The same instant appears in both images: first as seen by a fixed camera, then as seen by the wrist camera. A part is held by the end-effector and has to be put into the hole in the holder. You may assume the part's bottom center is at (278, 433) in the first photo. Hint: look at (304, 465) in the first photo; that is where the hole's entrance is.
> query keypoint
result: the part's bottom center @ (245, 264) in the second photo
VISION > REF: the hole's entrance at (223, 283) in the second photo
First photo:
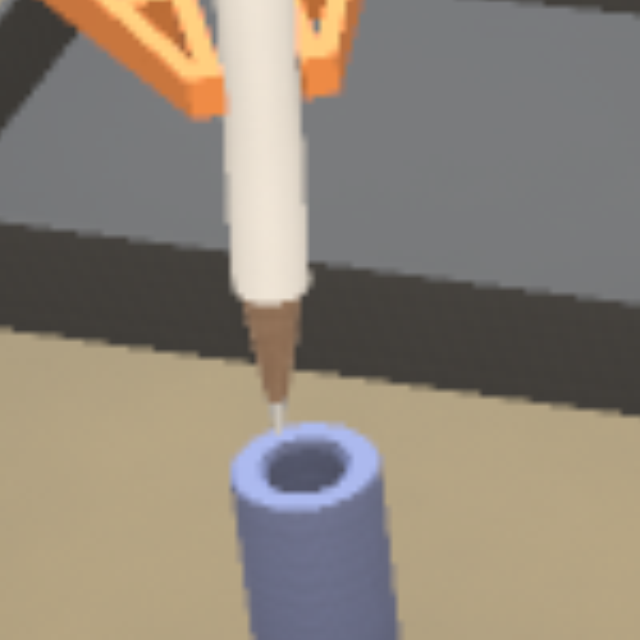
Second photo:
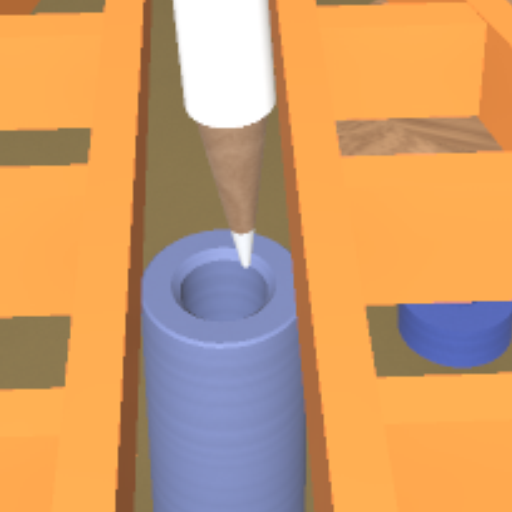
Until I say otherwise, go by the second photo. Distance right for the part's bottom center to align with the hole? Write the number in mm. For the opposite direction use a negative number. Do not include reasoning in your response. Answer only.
-2.8
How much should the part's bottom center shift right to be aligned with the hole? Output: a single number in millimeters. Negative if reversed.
-2.8
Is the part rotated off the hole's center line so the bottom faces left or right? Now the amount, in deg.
right, 3.5 deg
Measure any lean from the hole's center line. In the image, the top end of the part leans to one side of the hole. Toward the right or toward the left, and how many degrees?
Toward the left, 3.5°
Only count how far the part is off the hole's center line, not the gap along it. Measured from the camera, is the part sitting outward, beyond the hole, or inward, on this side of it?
Inward
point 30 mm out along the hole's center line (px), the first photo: (282, 286)
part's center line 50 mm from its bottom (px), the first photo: (262, 120)
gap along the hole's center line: 4.8 mm
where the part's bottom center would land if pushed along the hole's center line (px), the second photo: (246, 294)
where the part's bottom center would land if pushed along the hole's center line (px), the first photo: (282, 461)
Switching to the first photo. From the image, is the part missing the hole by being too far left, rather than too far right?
Yes
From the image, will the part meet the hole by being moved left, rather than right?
No
